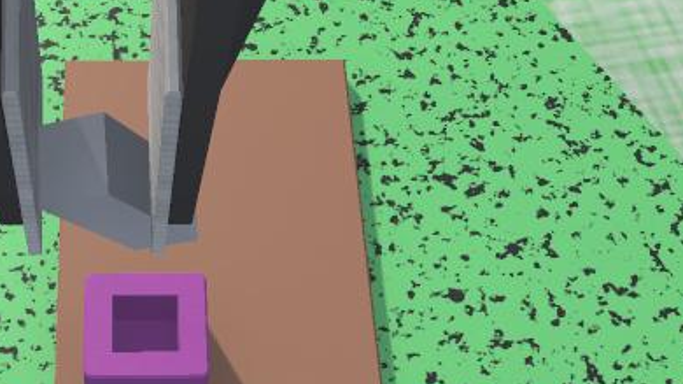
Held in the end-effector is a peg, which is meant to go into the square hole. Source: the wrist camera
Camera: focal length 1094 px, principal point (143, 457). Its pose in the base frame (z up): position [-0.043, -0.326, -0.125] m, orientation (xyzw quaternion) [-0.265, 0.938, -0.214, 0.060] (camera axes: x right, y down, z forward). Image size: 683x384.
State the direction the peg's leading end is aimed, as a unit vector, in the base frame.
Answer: [-0.15, -0.55, -0.82]
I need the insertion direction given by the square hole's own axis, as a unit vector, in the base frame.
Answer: [0.00, 0.00, -1.00]
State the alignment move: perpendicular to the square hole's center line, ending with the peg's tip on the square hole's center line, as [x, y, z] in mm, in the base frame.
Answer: [2.3, 0.8, 0.0]
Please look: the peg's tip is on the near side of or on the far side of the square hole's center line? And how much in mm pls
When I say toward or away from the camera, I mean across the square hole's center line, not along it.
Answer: near side, 0.4 mm
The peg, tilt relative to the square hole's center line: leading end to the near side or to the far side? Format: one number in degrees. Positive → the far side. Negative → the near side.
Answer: 25.7
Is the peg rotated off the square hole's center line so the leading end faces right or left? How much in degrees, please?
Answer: right, 23.7 degrees
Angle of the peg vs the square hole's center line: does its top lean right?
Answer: no
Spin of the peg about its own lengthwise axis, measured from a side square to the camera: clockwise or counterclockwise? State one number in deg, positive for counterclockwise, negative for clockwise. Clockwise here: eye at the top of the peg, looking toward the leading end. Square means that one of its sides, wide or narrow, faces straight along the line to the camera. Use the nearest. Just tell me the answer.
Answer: 34.1
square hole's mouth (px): (145, 323)
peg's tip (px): (164, 211)
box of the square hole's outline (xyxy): [113, 295, 179, 351]
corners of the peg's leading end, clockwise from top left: (131, 183), (193, 171), (197, 240), (134, 250)
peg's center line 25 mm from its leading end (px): (78, 165)
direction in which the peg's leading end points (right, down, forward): [0.41, 0.01, 0.91]
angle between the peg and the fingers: 28.7 degrees
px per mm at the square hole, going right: 6.3
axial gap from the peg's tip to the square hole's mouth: 28.6 mm
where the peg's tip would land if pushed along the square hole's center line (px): (160, 325)
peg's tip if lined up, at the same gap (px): (146, 208)
